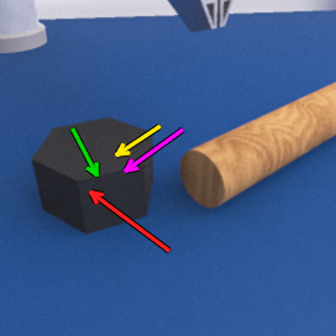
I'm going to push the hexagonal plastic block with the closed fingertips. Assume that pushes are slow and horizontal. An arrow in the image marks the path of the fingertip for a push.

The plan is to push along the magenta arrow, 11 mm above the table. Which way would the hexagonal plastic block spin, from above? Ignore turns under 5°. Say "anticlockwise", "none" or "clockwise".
clockwise
